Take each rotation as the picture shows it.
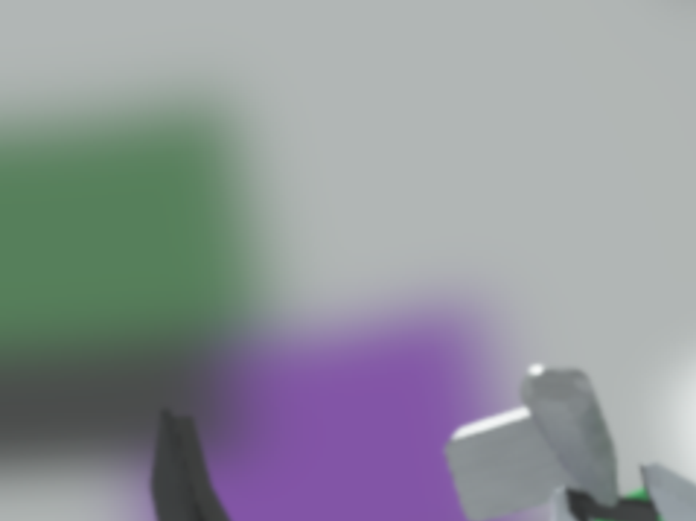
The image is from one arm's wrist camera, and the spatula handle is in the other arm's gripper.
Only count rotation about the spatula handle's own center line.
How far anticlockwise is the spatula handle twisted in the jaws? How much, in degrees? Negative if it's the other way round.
-20.7

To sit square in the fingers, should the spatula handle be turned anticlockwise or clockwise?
anticlockwise
